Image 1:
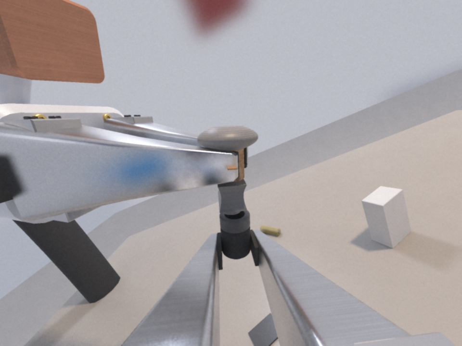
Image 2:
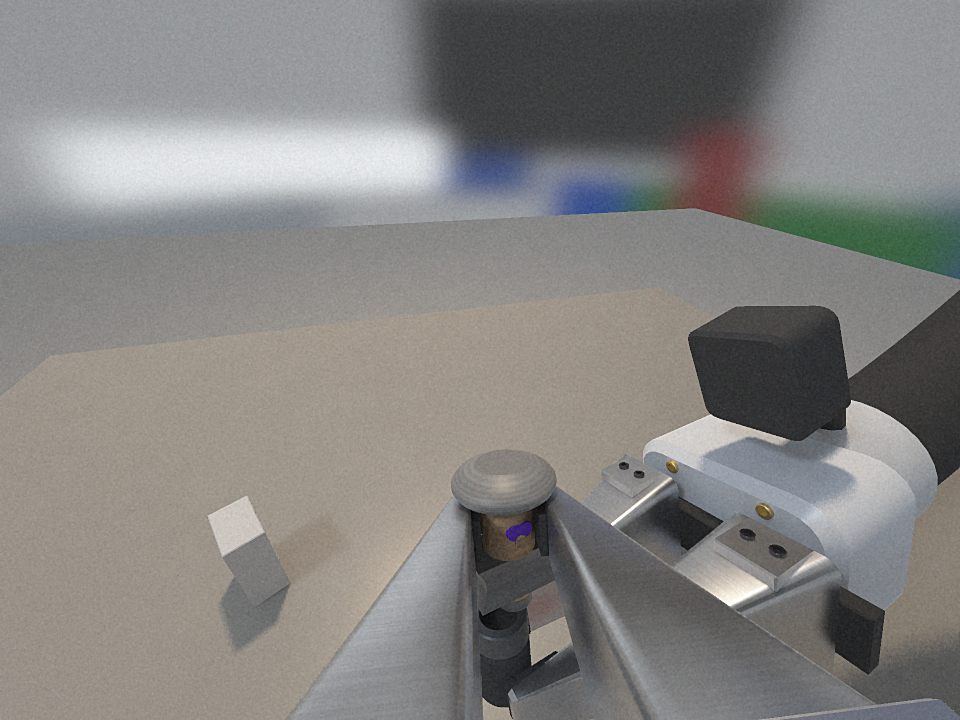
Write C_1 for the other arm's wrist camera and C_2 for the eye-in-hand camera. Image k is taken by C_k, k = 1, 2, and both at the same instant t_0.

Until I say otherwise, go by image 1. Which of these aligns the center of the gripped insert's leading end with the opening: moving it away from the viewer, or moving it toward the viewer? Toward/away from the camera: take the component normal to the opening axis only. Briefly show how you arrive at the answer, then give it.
Image 1: tip at [231, 209], opening at [234, 213]
Image 2: tip at [513, 596], opening at [498, 612]
Let g be the gap along the axis, d the offset away from image 1's camera, and s the offset to the right in image 1
s ≈ -1.5 mm
In image 1 it looks 2.0 mm out along the axis: 0.86 g + 0.5 d = 2.0
In image 2 it looks 4.5 mm across the axis (right is positive): -0.95 d - 0.31 s = 4.5
Solving: g = 4.8 mm, d = -4.2 mm
Final answer: Away
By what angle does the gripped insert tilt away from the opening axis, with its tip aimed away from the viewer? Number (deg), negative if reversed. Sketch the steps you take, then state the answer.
If it were straight, the gripped insert would be seen about 61° from end-on
It's seen about 61° from end-on
Its tail end leans 61 - 61 = 0°
Final answer: 0
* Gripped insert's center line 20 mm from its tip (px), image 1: [229, 171]
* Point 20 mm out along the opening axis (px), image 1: [232, 177]
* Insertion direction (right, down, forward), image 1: [0.04, 0.95, 0.31]
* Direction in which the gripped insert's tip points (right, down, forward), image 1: [0.04, 0.95, 0.30]
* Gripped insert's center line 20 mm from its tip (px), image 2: [507, 532]
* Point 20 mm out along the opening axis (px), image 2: [492, 549]
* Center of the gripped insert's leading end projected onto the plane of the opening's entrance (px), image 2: [514, 611]
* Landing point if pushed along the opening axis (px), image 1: [231, 218]
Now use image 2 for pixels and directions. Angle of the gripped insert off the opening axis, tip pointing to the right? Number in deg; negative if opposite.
0
